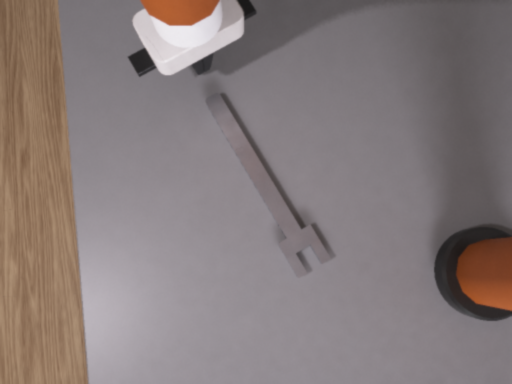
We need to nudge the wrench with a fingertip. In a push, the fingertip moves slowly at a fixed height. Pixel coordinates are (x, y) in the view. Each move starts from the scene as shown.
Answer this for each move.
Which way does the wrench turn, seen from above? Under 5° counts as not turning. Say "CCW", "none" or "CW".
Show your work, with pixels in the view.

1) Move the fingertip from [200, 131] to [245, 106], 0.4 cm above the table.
Center of mass: [266, 188]
Looking along the push, its line passes 8.7 cm left of the center of mass.
Pushing on the left turns it clockwise.
Answer: CW

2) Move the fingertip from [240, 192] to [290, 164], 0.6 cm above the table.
Center of mass: [266, 188]
Looking along the push, its line passes 0.9 cm left of the center of mass.
Pushing on the left turns it clockwise.
Answer: CW

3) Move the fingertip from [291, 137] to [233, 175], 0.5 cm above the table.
Center of mass: [266, 188]
Looking along the push, its line passes 3.0 cm right of the center of mass.
Pushing on the right turns it counterclockwise.
Answer: CCW

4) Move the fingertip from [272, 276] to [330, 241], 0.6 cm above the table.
Center of mass: [266, 188]
Looking along the push, its line passes 7.9 cm right of the center of mass.
Pushing on the right turns it counterclockwise.
Answer: CCW

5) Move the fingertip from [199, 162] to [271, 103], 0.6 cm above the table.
Center of mass: [266, 188]
Looking along the push, its line passes 6.5 cm left of the center of mass.
Pushing on the left turns it clockwise.
Answer: CW

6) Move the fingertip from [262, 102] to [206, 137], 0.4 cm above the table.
Center of mass: [266, 188]
Looking along the push, its line passes 7.9 cm right of the center of mass.
Pushing on the right turns it counterclockwise.
Answer: CCW
